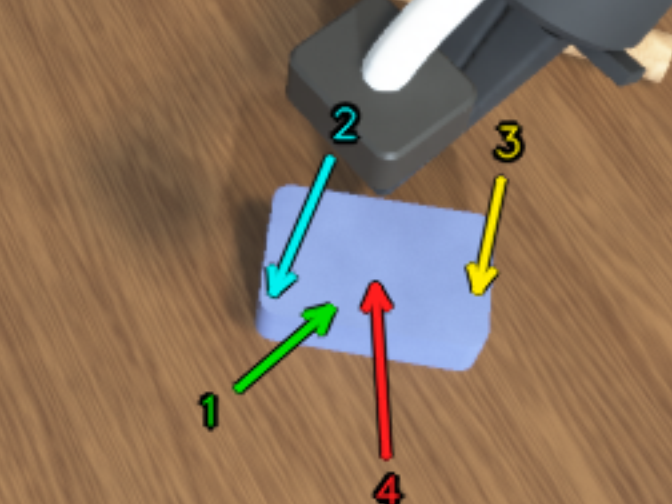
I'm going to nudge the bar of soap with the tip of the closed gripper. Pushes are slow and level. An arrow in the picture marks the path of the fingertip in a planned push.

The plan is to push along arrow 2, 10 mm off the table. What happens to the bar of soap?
It slides, and turns counterclockwise by about 40° (seen from above).
